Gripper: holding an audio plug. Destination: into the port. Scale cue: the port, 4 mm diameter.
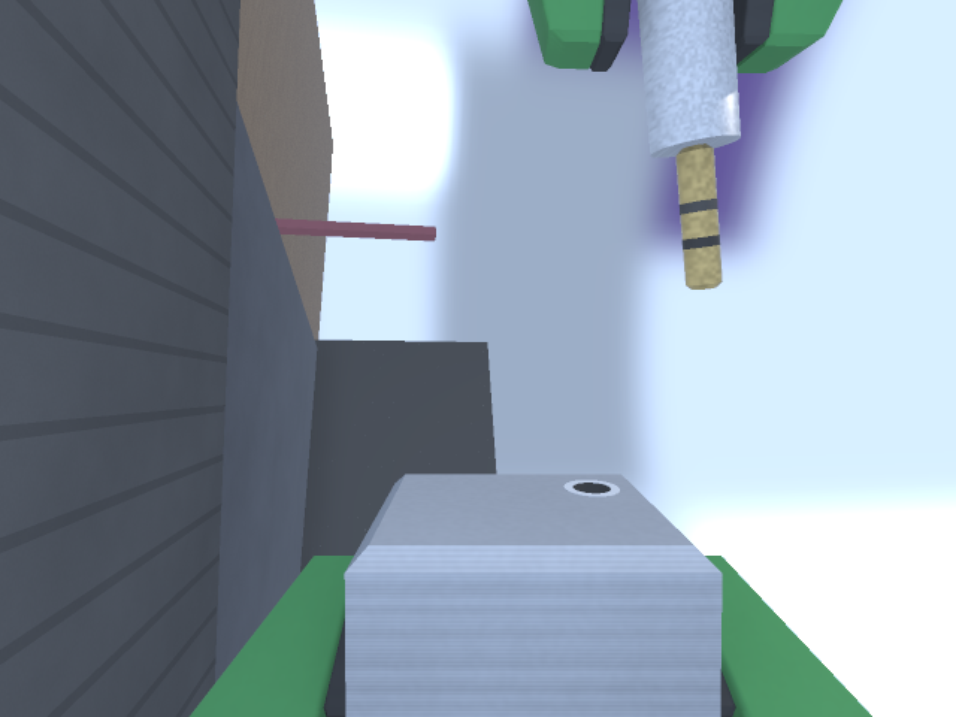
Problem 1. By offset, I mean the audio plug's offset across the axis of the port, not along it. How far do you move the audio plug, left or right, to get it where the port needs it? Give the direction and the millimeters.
10.9 mm left
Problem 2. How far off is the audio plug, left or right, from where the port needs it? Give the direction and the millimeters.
10.9 mm right
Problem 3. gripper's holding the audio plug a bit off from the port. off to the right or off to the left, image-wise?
to the right
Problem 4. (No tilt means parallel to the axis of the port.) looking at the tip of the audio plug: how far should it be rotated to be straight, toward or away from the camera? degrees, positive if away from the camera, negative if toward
-10°
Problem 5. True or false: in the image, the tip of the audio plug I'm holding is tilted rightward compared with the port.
True
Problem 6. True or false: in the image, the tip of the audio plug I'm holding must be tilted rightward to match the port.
False
